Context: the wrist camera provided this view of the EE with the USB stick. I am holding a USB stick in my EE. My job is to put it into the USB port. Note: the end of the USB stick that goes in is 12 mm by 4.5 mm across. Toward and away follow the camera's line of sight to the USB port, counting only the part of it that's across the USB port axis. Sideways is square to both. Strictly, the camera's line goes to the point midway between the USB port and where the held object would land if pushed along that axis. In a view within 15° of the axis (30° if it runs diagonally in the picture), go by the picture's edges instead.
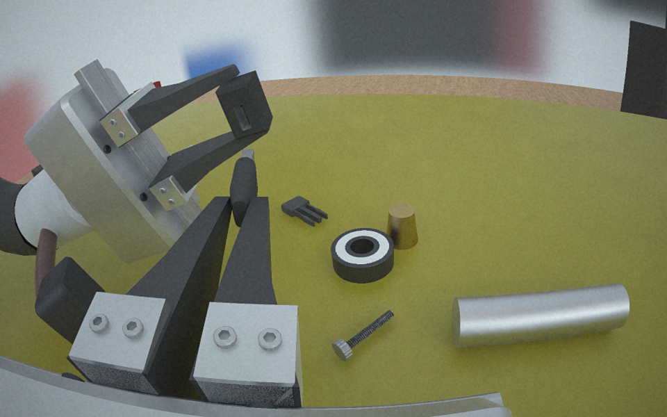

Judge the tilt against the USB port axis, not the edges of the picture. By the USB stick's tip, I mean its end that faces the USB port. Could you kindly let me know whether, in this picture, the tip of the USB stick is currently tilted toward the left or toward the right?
The tip is tilted toward the left.
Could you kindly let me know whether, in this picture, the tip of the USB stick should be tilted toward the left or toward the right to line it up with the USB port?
The tip should be tilted toward the right.
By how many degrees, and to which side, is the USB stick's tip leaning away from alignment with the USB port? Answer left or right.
3.8 degrees, left
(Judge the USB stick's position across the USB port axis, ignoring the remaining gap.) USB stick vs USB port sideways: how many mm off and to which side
10 mm, right
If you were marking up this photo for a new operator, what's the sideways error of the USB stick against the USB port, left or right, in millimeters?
Right, 10 mm
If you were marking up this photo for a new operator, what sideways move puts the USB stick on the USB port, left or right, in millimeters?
Left, 10 mm
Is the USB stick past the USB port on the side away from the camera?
Yes
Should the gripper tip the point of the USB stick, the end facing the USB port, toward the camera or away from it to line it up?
Toward the camera
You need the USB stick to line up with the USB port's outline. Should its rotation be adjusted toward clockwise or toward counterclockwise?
It should be adjusted toward counterclockwise.
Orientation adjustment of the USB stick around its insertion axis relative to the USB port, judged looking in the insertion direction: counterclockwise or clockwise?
counterclockwise
